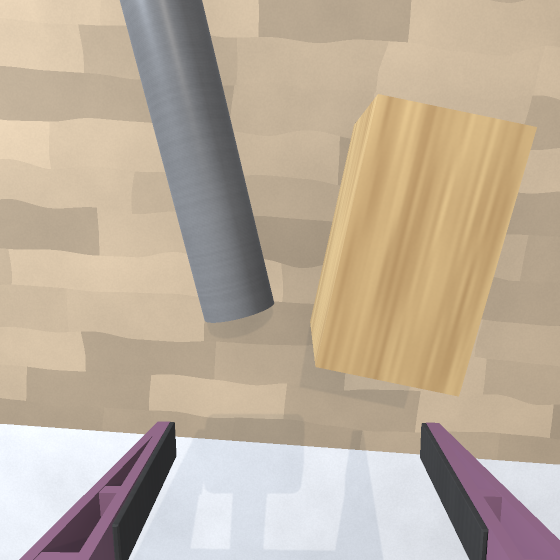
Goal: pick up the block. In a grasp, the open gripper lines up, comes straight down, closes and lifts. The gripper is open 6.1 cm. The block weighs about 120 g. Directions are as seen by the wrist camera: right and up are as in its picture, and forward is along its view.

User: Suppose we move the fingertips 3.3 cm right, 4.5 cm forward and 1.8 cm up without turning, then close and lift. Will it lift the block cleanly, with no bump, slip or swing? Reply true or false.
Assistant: true
